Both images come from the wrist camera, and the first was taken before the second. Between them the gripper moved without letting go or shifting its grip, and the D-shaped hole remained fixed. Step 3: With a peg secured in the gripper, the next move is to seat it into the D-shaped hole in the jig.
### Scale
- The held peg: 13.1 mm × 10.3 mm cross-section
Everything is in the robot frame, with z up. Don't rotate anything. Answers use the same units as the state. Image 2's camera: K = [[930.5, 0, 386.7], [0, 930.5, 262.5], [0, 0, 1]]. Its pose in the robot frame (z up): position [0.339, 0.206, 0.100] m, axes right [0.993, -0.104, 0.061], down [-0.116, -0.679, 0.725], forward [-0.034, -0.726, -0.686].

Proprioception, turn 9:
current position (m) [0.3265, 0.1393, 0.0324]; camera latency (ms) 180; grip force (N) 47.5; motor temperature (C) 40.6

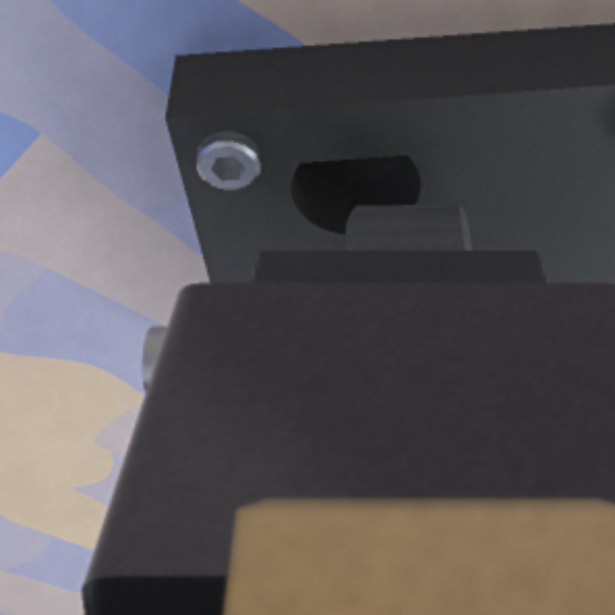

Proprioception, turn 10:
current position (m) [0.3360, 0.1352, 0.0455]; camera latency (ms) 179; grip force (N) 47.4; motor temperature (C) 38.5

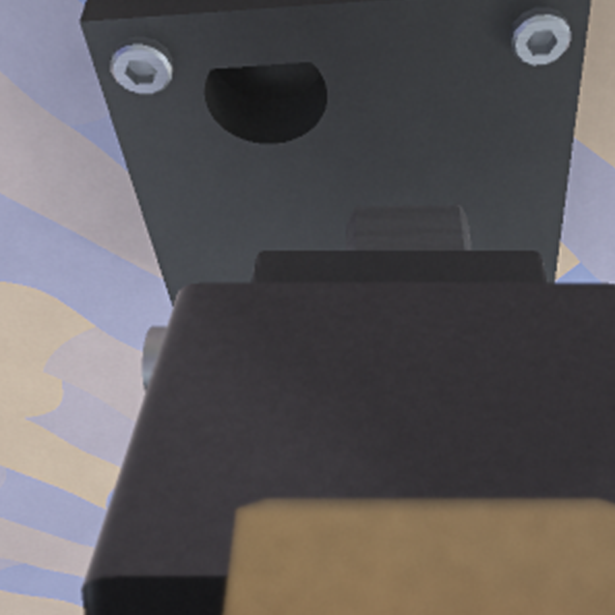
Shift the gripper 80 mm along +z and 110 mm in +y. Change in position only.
[0.0000, 0.1100, 0.0800]
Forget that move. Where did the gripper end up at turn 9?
[0.3265, 0.1393, 0.0324]
